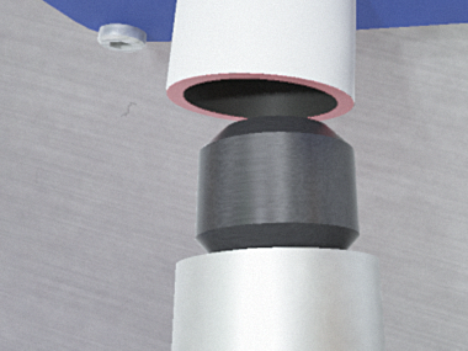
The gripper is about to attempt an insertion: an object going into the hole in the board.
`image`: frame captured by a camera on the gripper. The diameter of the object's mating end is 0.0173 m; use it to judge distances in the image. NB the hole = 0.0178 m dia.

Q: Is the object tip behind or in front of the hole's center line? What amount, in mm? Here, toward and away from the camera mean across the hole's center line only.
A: behind, 0.1 mm
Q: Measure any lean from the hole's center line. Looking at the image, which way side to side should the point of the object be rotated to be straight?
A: Right
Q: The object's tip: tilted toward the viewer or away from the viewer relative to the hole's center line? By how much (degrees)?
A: away, 4 deg
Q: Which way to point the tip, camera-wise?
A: Toward the camera.
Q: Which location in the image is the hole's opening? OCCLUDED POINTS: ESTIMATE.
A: (260, 100)
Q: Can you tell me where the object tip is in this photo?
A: (276, 132)
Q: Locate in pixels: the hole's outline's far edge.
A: (260, 119)
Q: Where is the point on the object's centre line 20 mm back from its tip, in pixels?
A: (278, 327)
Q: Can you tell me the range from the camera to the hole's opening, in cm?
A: 8.4 cm
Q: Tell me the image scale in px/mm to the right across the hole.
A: 8.8
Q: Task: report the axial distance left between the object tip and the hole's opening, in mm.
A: 3.5 mm
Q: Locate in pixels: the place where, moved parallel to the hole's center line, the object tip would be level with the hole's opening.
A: (278, 102)
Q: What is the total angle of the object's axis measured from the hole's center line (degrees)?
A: 6 deg
